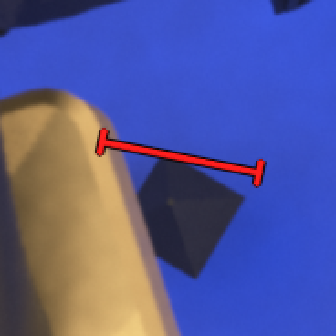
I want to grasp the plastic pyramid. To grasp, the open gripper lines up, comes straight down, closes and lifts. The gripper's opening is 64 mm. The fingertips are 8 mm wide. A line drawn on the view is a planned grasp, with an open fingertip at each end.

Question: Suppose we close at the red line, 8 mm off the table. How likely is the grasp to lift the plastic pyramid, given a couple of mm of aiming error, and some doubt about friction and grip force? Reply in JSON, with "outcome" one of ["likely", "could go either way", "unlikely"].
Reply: {"outcome": "unlikely"}
